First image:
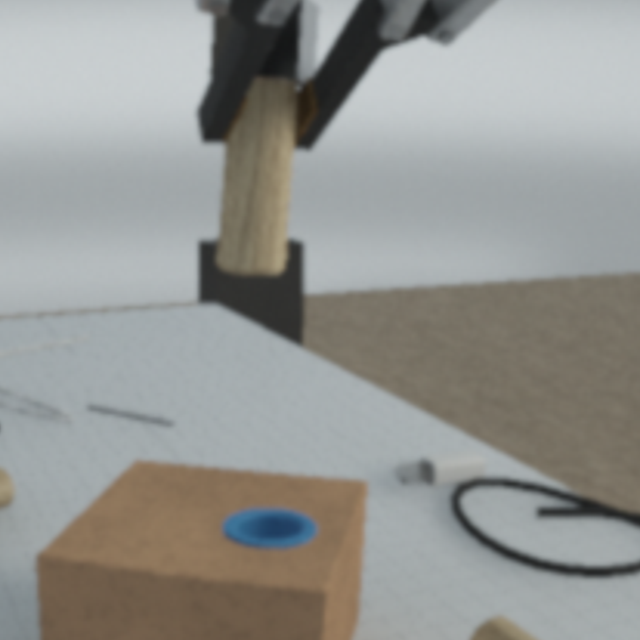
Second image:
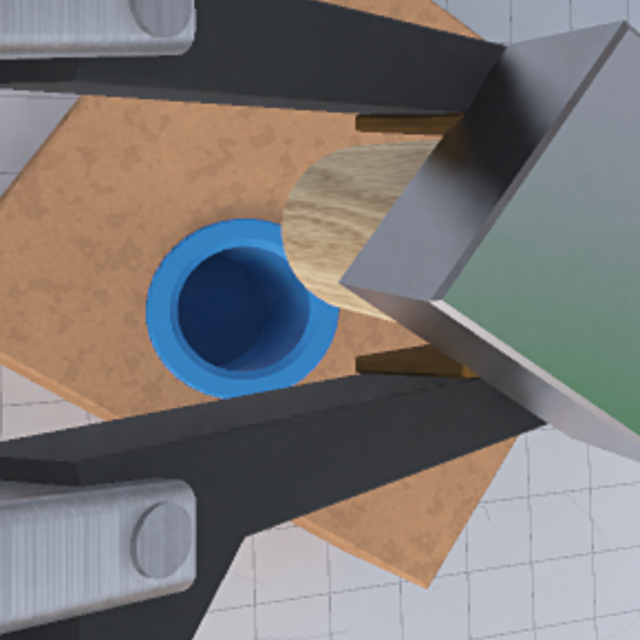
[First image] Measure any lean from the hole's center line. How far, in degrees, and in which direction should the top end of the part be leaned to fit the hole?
4° to the left
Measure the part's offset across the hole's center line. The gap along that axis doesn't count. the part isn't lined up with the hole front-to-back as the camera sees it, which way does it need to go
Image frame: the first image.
back, away from the camera
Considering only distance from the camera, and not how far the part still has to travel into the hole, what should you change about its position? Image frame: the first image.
Move it farther from the camera
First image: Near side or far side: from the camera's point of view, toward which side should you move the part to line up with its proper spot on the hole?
Far side
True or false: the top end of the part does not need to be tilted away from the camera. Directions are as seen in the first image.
True
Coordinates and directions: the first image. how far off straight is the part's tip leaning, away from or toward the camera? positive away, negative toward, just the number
-2°
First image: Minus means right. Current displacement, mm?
7.0 mm
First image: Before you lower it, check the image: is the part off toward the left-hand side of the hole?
Yes
